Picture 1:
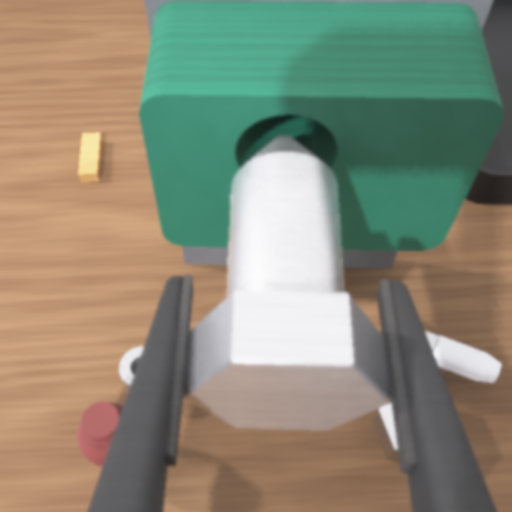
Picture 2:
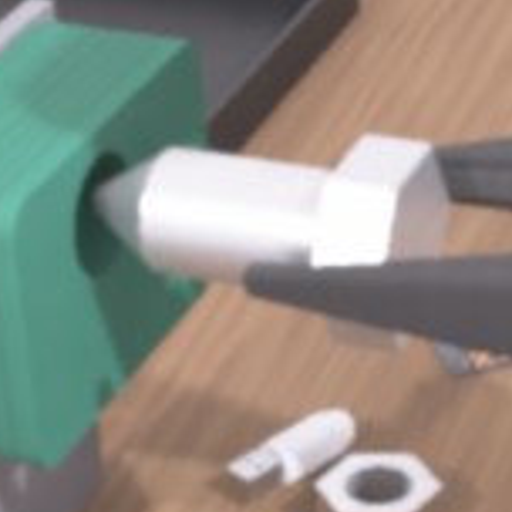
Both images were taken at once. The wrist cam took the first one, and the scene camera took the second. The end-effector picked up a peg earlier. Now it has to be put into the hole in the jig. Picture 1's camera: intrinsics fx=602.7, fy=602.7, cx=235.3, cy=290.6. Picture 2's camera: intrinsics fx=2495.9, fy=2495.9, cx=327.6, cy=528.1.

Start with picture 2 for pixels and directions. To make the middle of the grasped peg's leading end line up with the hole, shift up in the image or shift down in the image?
down
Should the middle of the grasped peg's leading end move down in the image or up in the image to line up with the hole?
down
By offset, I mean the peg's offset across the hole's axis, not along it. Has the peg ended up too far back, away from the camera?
No
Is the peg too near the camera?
Yes
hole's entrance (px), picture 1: [285, 153]
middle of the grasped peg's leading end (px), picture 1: [283, 143]
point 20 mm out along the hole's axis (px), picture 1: [286, 215]
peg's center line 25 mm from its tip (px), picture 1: [284, 223]
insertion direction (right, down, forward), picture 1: [0.03, -0.86, 0.51]
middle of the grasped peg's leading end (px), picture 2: [100, 199]
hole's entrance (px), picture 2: [102, 214]
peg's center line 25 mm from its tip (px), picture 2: [213, 217]
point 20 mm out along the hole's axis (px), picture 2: [192, 228]
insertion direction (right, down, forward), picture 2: [-0.93, -0.19, 0.32]
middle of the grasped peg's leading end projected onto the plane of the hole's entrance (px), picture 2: [99, 199]
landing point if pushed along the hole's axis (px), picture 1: [283, 143]
